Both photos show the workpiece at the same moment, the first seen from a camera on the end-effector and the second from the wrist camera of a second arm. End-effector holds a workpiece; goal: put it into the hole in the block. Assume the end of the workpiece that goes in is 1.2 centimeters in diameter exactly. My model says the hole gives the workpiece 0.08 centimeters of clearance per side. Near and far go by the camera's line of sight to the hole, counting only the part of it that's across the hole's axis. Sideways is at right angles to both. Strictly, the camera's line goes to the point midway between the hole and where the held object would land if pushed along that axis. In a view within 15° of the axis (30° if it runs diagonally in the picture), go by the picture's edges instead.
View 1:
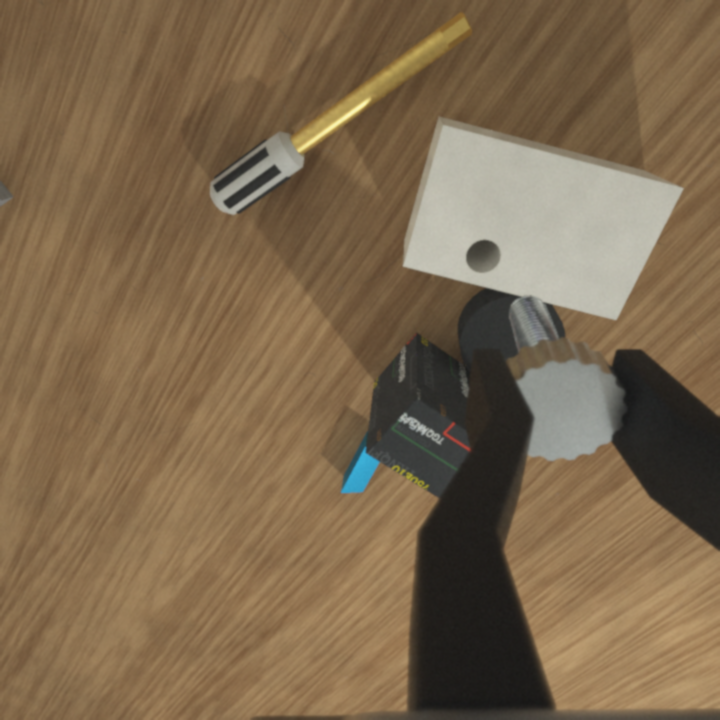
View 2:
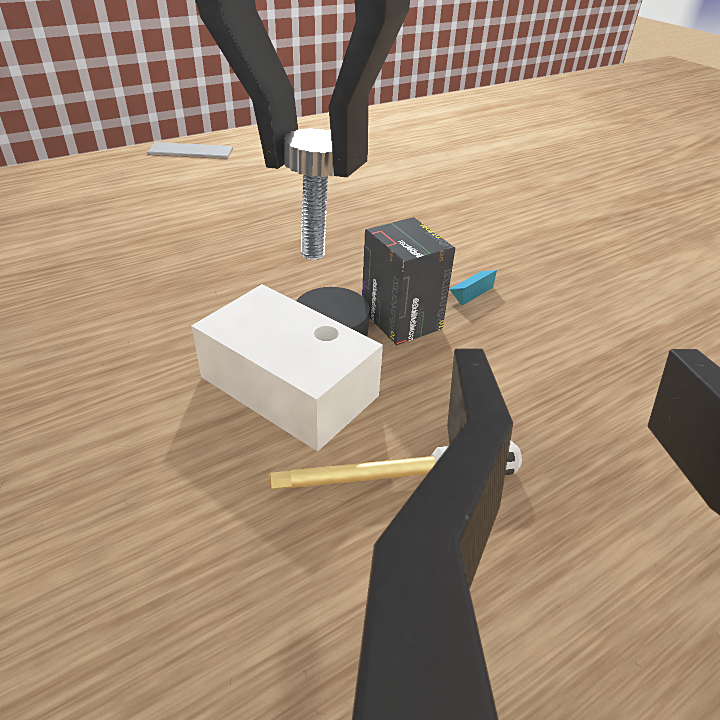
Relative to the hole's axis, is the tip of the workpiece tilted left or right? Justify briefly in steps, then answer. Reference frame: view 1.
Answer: Tip at (527, 311)
50 mm back along its center line: (555, 394)
If it were straight, that would be at (564, 391)
The difference has a component of 10.0 px left
At about 4.26 px/mm, that's 10.0 / 4.26 = 2.3 mm
Its tail end leans asin(2.3 / 50) = 3° that way, so its tip points right
Answer: right
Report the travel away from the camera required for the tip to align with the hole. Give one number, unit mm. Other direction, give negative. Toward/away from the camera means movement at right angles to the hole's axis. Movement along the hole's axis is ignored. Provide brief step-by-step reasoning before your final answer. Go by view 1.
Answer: View 1: tip at (527, 311), hole at (483, 256)
View 2: tip at (312, 254), hole at (326, 333)
Let g be the gap along the axis, d the offset away from view 1's camera, and s the offset to the right in view 1
s ≈ 6.7 mm
In view 1 it looks 21.8 mm out along the axis: 0.32 g + 0.94 d - 0.04 s = 21.8
In view 2 it looks 39.9 mm out along the axis: 0.79 g + 0.62 d = 39.9
Solving: g = 43.8 mm, d = 8.6 mm
Answer: -8.6
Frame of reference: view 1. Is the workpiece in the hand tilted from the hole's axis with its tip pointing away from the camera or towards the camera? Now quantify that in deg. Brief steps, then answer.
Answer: If it were straight, the workpiece would be seen about 26° from end-on
It's seen about 26° from end-on
Its tail end leans 26 - 26 = 0°
Answer: 0 degrees
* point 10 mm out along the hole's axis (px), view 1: (486, 264)
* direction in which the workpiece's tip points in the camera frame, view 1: [0.13, -0.49, 0.86]
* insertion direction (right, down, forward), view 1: [0.09, -0.47, 0.88]
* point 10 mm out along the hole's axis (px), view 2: (326, 318)
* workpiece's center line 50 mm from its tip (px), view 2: (316, 157)
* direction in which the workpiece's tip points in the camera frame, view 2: [-0.09, 0.76, 0.65]
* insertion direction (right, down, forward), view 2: [-0.04, 0.76, 0.65]
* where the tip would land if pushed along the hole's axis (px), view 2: (314, 324)
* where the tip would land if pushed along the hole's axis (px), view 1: (506, 267)
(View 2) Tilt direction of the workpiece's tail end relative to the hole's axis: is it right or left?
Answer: right
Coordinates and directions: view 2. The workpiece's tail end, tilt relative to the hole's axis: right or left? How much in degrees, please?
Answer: right, 3 degrees
